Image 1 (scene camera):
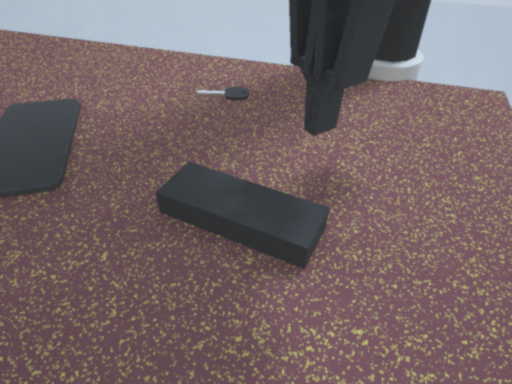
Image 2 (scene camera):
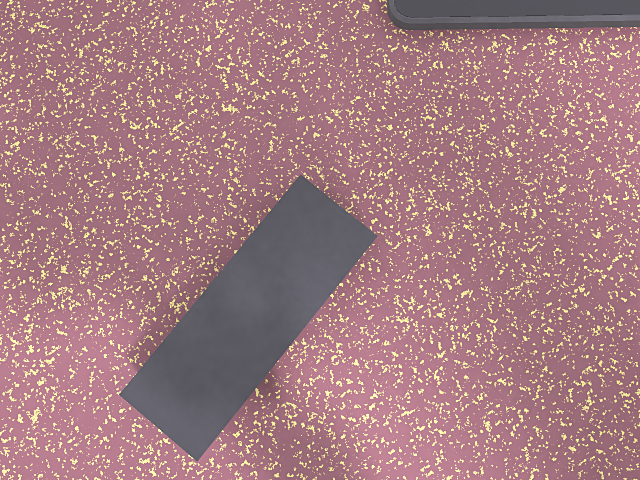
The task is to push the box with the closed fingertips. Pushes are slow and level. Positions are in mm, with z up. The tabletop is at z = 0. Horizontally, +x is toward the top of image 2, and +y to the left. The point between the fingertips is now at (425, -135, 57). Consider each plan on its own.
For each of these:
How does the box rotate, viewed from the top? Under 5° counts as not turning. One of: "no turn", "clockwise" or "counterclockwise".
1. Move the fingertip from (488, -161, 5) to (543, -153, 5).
counterclockwise
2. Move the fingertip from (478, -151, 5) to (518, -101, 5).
counterclockwise
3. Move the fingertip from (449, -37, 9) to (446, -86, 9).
counterclockwise
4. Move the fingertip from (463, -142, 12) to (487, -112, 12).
no turn
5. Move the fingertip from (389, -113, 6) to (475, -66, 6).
clockwise
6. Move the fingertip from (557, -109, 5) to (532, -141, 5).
clockwise
